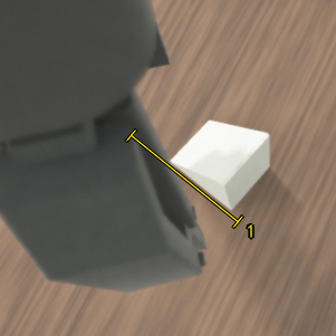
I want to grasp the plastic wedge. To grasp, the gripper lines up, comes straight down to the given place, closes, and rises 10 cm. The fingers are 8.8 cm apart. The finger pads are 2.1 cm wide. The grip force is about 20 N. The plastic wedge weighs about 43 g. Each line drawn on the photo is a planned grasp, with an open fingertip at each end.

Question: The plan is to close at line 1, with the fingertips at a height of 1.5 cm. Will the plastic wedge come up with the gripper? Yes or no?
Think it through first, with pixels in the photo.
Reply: Open fingertips: (131, 135) and (237, 221)
Way in: clear.
The fingers overlap it by 3.0 cm from their tips.
They meet a corner or a slope.
That's too steep for friction to hold.
Answer: No
